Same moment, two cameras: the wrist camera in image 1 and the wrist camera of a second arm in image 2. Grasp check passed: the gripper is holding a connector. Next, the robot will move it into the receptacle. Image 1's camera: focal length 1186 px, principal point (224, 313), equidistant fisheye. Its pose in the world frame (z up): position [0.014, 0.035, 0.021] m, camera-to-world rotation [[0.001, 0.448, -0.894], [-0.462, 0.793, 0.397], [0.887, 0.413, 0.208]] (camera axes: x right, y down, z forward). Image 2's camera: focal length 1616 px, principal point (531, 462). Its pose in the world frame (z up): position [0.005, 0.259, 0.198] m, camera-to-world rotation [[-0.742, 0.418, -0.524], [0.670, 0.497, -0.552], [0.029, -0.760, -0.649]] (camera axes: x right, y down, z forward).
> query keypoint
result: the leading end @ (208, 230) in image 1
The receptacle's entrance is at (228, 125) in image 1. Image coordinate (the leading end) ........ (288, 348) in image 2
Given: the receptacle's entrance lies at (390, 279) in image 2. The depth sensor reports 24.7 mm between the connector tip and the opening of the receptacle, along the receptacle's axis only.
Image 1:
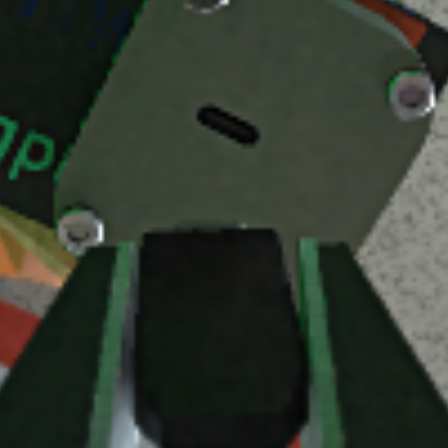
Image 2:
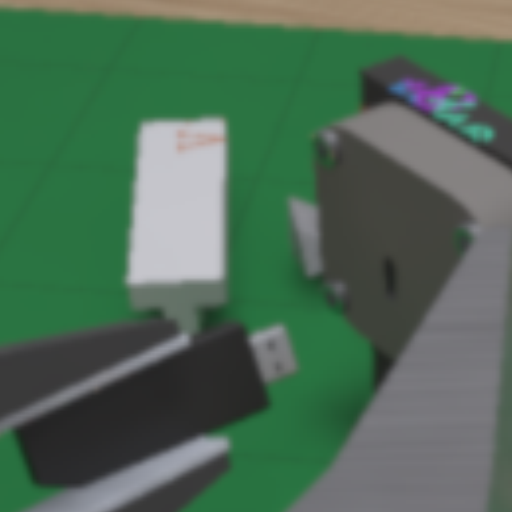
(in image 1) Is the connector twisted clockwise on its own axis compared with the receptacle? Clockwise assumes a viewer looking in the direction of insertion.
No
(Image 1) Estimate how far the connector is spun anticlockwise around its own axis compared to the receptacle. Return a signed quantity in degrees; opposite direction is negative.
+28
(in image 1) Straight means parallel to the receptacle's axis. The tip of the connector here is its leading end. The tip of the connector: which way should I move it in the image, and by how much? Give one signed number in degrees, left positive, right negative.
-2°
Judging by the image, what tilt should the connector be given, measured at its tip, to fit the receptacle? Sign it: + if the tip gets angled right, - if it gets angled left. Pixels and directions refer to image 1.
2°
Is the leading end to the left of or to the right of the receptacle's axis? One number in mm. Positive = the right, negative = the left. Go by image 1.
-2
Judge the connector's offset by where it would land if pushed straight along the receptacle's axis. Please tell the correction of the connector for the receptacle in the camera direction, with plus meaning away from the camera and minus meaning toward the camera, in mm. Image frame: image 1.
-5 mm
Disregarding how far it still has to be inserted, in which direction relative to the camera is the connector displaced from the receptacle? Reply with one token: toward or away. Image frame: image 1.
away
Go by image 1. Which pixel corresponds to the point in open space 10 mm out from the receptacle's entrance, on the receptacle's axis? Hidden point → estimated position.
(228, 150)
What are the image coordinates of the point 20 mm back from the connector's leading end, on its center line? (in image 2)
(178, 393)
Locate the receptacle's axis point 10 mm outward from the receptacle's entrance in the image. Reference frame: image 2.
(343, 301)
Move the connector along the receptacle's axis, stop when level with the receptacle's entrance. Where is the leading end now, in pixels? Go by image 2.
(409, 292)
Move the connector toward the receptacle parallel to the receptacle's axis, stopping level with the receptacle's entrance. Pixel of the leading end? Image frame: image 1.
(210, 159)
